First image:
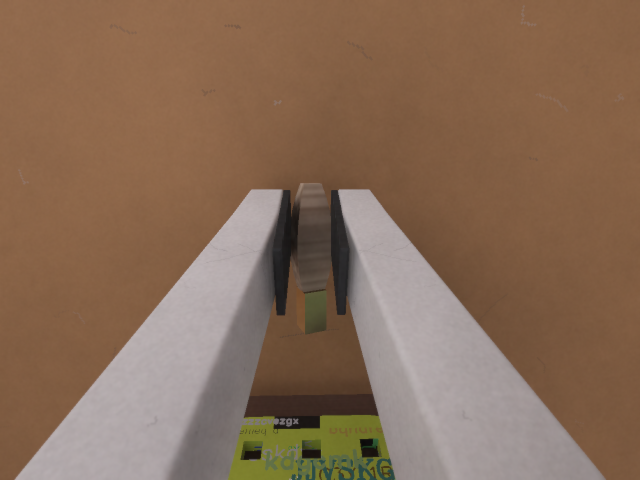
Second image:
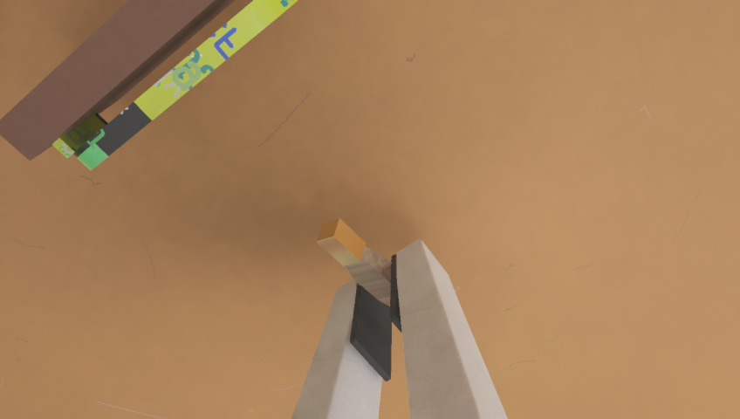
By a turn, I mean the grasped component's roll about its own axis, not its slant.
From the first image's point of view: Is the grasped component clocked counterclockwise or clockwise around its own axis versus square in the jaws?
counterclockwise
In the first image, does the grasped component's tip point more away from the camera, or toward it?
away
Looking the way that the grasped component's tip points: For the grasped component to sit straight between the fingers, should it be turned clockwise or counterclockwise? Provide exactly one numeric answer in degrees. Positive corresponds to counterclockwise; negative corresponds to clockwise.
-23
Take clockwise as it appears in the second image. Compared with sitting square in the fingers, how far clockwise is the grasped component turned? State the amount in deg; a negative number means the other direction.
23
